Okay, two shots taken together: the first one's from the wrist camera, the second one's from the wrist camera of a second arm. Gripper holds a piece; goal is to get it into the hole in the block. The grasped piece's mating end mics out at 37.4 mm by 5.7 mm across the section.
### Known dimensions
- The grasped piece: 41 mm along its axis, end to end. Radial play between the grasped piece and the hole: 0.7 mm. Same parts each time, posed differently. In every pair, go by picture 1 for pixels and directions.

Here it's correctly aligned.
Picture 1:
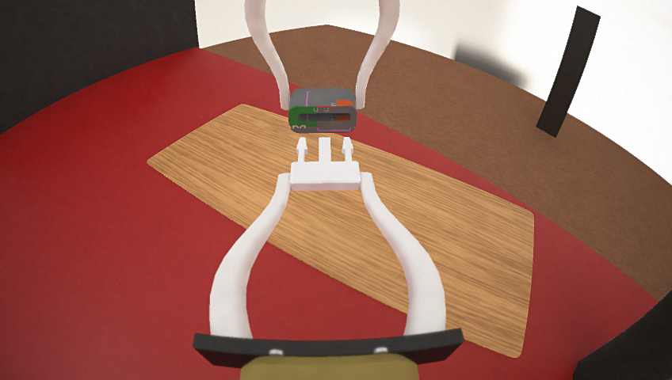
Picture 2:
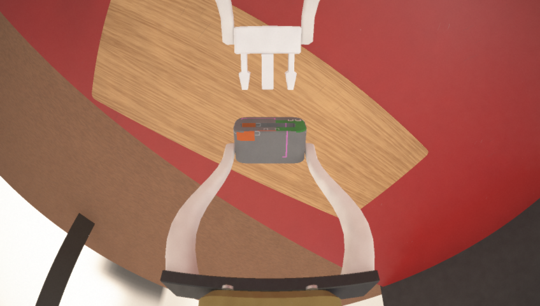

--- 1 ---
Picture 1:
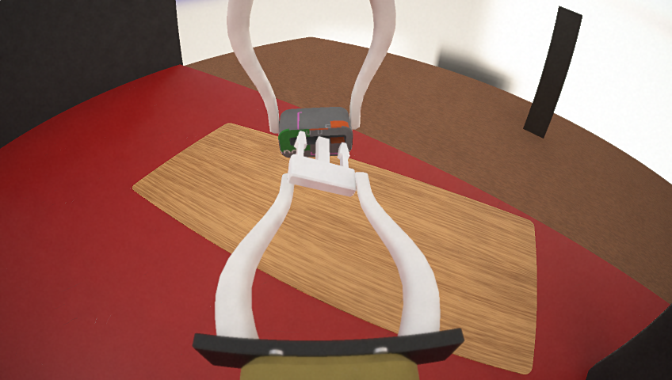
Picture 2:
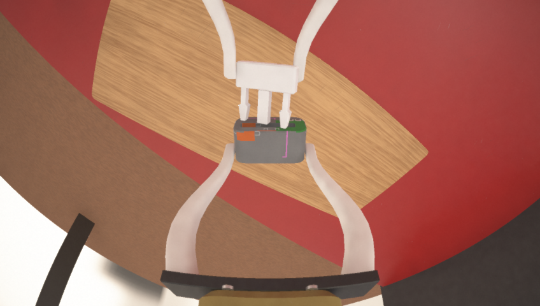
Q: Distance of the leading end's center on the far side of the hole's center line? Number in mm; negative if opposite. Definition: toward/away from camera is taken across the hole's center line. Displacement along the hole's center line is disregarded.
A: -2
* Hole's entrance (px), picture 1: x=318, y=140

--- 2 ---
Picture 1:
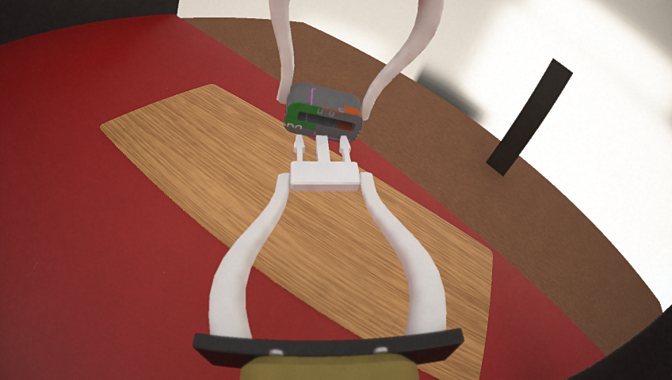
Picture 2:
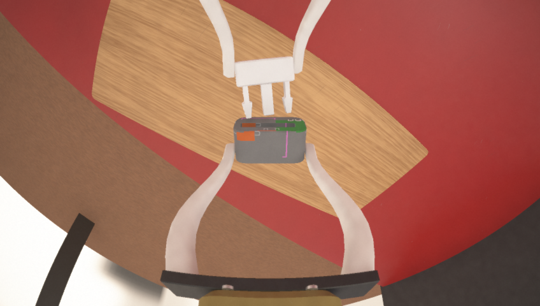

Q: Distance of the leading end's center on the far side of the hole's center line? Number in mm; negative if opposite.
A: 11
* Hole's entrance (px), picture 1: x=326, y=121

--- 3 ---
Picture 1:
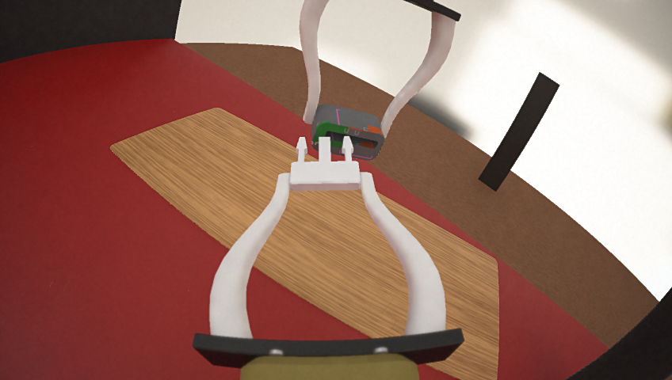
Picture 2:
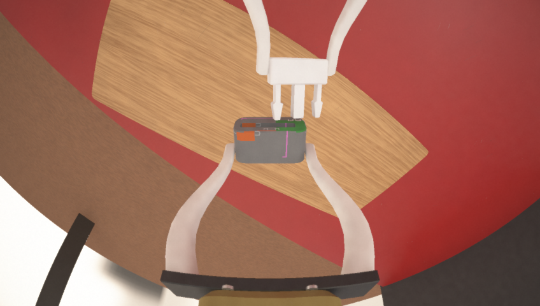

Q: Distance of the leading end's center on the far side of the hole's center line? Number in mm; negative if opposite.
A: -8
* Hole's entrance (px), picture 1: x=351, y=140

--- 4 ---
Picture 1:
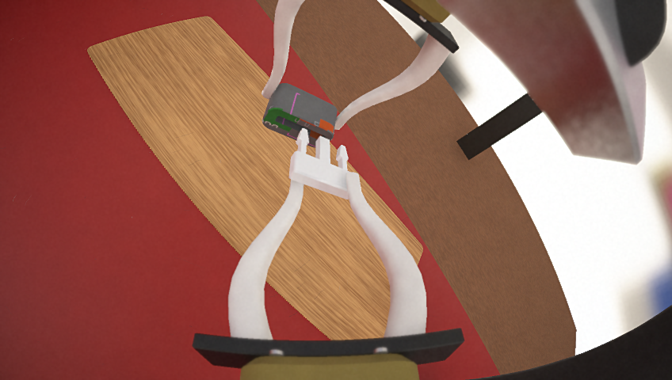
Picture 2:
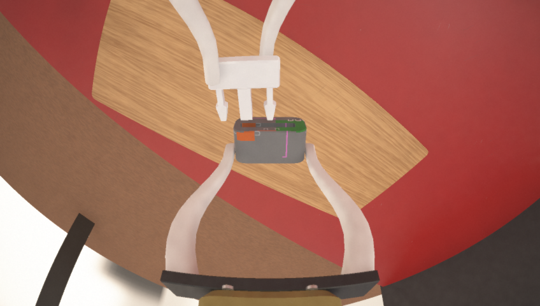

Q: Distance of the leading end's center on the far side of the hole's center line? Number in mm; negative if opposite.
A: -5
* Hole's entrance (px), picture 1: x=300, y=128
